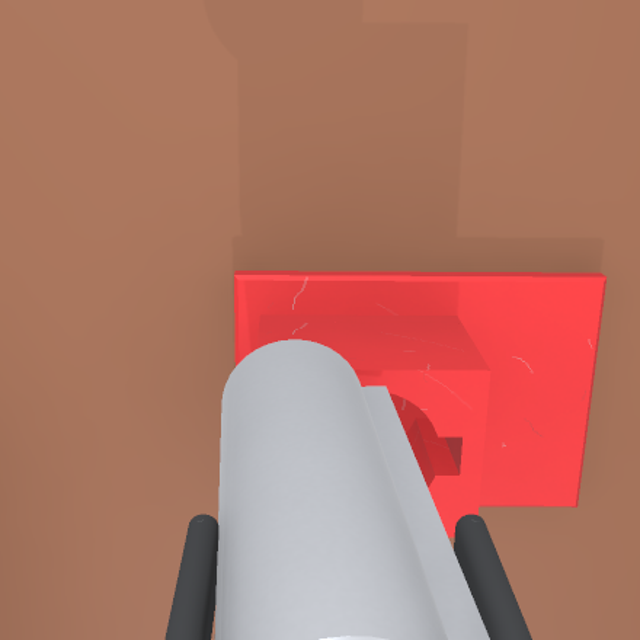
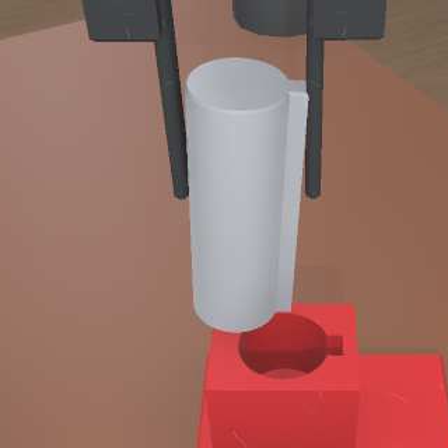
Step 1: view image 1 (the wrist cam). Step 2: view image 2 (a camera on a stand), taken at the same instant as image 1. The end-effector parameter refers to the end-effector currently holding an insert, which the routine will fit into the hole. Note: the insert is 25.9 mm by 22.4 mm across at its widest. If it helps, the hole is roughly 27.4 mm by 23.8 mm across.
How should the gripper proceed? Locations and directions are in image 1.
Swing the insert's back end 3.5° left and 2.1° toward the camera, pivoting on its leading end. Move the insert 11 mm right and 13 mm away from the camera. Then push it straight in.
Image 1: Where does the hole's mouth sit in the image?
(369, 456)
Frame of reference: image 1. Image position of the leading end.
(292, 403)
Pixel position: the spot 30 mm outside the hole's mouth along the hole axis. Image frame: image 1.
(389, 564)
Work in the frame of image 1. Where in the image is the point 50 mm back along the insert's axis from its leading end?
(325, 623)
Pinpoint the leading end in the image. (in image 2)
(235, 303)
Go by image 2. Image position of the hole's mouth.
(283, 344)
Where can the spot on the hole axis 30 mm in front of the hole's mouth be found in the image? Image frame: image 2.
(281, 256)
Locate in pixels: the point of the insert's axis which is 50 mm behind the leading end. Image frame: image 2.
(237, 144)
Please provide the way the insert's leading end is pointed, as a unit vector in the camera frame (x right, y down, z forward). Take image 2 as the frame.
[-0.05, 0.68, 0.73]
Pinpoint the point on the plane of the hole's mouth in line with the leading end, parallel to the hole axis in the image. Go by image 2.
(236, 314)
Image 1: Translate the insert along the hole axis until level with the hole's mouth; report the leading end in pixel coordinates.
(292, 392)
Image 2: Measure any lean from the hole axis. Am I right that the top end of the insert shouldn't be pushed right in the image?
Yes
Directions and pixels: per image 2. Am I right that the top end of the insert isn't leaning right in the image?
No
